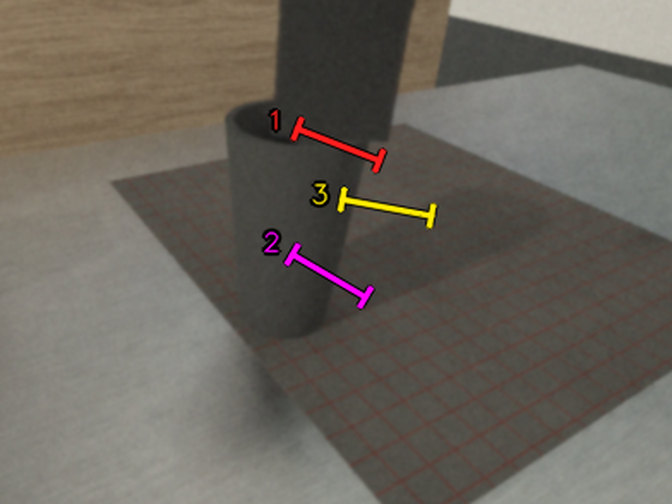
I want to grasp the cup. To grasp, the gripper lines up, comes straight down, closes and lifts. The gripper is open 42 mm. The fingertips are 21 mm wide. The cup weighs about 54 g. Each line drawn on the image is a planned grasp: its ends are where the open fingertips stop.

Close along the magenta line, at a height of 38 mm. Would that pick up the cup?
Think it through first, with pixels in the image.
Open fingertips: [292, 254] and [365, 297]
Way in: clear.
The fingers overlap it by 62 mm from their tips.
Width at the pads: 8 mm
Once gripped, the pads press on it about 15° from head-on.
Weight: about 54 g
Center of mass: [289, 226], 26 mm horizontally from the middle of where it's gripped
The pads can hold that.
Answer: Yes
